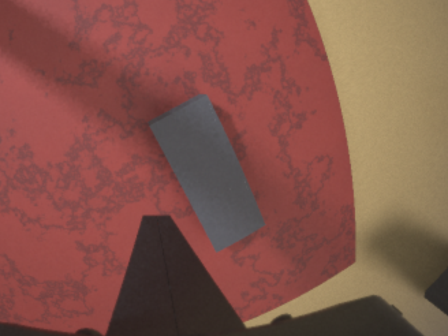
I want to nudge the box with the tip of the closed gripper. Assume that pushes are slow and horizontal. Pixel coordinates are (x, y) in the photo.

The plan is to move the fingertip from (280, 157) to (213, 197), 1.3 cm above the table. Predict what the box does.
It slides, and turns clockwise by about 30° (seen from above).
